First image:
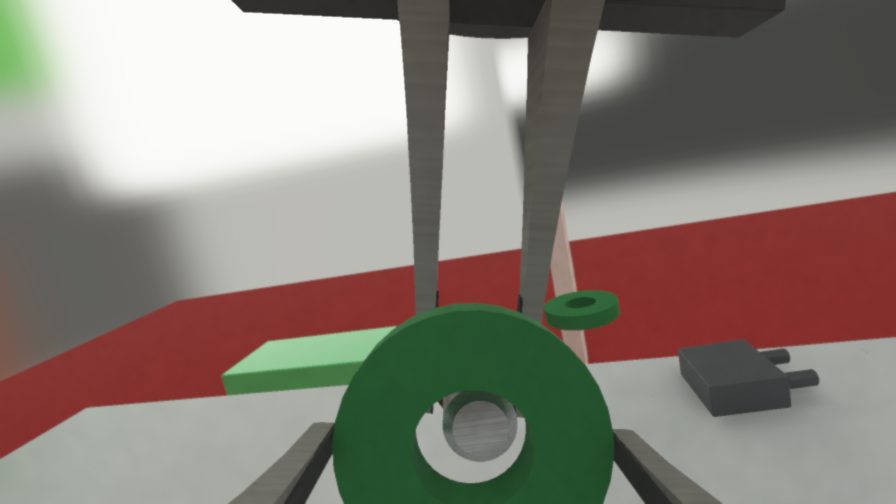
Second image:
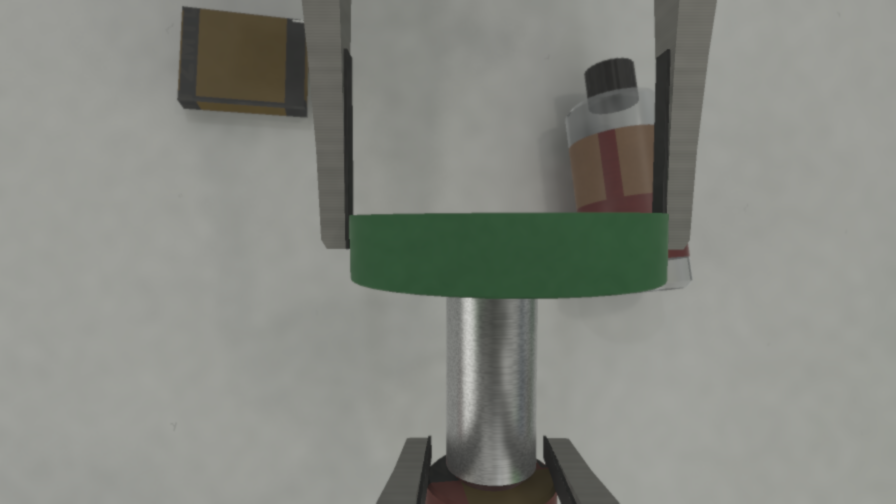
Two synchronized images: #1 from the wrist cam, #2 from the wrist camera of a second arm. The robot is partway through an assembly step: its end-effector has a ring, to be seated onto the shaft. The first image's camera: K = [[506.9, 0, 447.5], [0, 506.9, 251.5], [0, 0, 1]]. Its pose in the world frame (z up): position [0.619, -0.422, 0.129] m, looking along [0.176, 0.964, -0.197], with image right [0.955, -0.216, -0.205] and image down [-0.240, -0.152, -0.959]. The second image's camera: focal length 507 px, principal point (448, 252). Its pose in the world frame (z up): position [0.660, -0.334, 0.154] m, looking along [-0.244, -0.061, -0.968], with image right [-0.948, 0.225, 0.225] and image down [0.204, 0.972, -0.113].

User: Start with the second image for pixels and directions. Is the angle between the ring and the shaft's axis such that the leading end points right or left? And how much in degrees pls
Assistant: 0°
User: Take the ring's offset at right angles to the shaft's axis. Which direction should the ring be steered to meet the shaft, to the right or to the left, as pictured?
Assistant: It should be steered to the left.
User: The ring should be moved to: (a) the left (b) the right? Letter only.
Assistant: a
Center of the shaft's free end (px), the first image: (480, 428)
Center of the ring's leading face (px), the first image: (470, 428)
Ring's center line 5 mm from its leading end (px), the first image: (471, 439)
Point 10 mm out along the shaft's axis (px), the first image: (483, 450)
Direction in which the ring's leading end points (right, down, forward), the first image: [0.00, -0.03, 1.00]
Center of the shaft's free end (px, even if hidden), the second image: (491, 278)
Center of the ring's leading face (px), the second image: (503, 276)
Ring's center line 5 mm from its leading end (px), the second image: (503, 245)
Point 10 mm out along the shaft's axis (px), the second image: (492, 216)
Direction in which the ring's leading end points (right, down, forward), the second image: [0.00, 1.00, 0.06]
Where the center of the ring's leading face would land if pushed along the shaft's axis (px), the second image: (503, 278)
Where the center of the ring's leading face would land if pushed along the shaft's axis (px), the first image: (470, 428)
